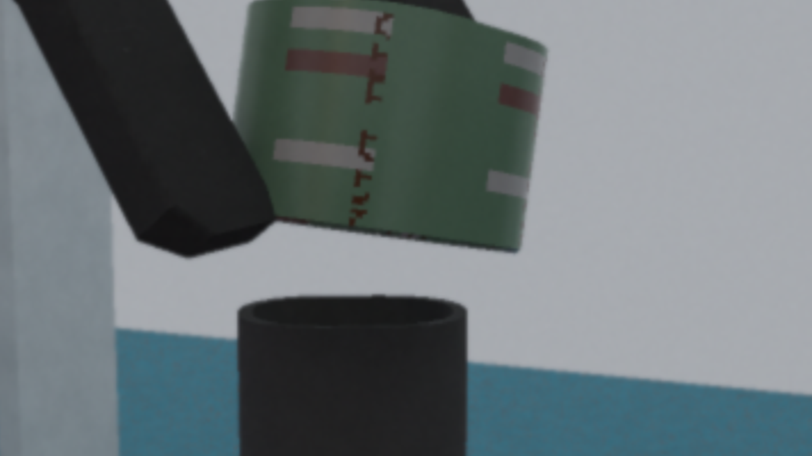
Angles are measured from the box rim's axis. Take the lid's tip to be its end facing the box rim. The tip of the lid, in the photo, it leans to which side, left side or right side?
left
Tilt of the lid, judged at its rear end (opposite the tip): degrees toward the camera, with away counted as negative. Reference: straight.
-7°
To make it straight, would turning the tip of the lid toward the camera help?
No
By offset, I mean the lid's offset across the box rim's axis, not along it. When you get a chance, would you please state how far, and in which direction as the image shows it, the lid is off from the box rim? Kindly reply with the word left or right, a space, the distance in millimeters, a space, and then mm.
right 1.4 mm
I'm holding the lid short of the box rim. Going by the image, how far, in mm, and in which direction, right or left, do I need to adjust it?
1.4 mm, left
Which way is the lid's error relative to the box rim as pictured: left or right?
Right
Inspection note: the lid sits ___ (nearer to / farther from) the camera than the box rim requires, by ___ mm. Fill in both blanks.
Nearer to, 10.6 mm
